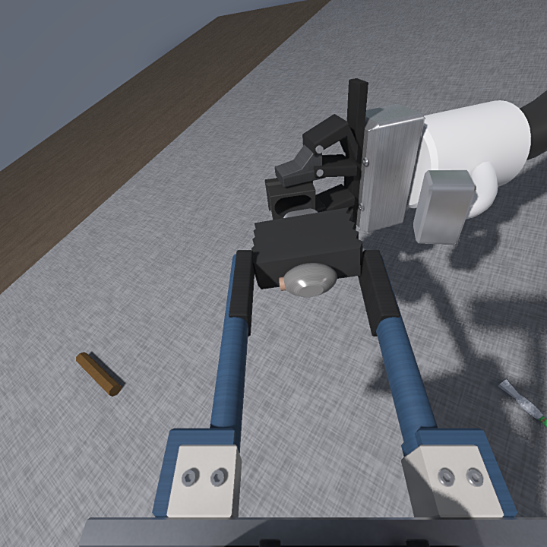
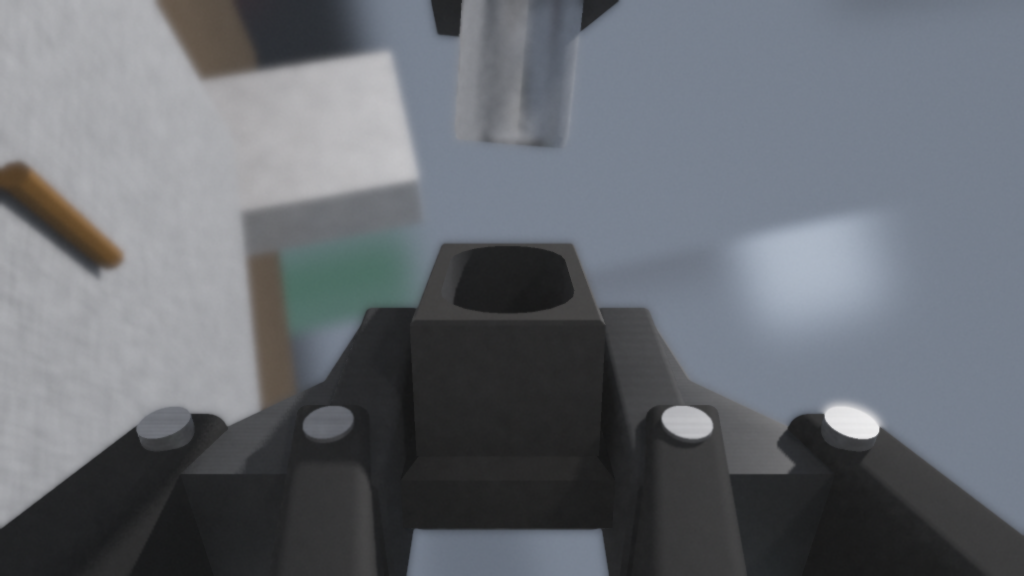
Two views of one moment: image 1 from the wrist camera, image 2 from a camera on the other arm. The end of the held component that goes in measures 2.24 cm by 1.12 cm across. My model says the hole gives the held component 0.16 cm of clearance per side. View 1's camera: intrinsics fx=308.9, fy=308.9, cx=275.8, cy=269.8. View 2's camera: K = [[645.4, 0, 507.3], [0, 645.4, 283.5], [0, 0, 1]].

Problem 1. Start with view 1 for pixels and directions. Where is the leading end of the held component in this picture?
(301, 217)
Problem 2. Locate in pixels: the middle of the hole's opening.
(293, 205)
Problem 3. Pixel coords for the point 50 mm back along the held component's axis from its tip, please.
(307, 265)
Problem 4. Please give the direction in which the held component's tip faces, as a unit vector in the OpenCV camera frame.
[0.00, -0.60, 0.80]
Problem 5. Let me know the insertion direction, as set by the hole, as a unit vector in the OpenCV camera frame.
[-0.10, -0.66, 0.75]
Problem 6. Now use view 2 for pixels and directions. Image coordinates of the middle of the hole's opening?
(507, 274)
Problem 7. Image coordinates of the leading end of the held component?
(506, 143)
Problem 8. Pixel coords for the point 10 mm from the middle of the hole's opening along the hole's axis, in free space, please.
(507, 188)
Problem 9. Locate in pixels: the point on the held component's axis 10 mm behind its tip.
(514, 43)
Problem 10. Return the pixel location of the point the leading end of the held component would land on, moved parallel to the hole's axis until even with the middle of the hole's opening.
(506, 280)
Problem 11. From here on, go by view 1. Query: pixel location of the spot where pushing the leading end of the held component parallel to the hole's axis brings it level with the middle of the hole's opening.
(297, 205)
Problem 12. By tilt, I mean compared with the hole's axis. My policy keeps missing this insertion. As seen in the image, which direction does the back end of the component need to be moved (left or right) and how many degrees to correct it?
Right, 4 degrees
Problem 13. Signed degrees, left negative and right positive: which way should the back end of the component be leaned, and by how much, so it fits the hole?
+4°
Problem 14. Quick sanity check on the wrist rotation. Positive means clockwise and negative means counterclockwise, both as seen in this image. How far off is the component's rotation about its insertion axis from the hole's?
-4°
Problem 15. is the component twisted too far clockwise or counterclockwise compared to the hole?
counterclockwise
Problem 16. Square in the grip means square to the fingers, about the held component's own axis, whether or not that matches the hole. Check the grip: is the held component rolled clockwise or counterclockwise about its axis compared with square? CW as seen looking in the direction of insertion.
Counterclockwise
